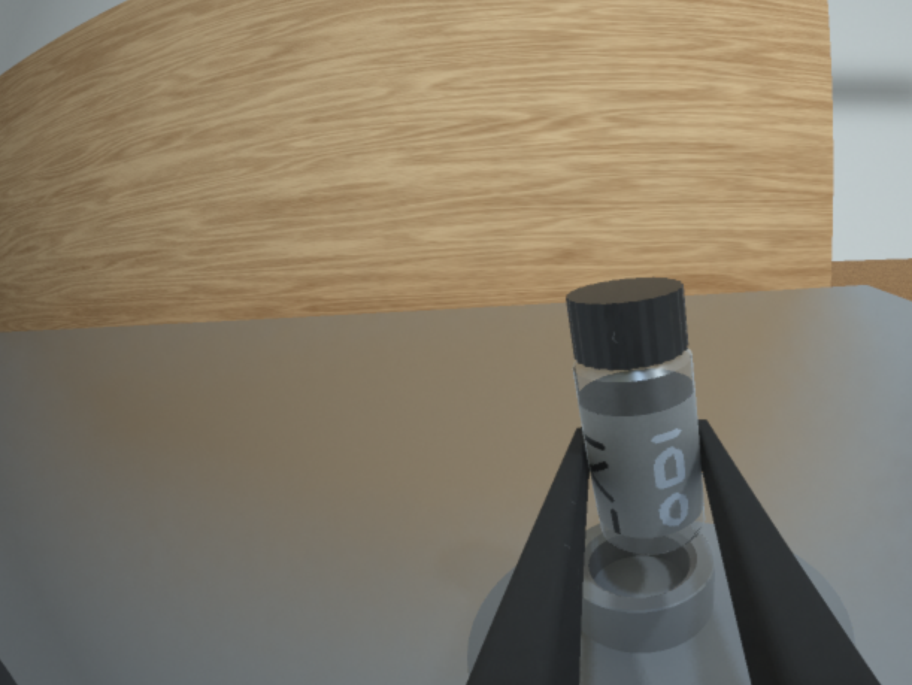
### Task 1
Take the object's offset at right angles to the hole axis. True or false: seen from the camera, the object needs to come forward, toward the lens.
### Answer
False
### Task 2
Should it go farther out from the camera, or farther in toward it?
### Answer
Farther out from the camera, 3 mm.
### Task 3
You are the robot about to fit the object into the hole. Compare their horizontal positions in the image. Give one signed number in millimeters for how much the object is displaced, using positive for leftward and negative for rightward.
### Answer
-4 mm
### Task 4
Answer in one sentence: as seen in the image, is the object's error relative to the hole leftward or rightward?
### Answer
Its error is rightward.
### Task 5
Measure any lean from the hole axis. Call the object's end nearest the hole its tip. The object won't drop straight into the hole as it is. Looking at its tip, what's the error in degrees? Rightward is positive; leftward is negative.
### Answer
+4°
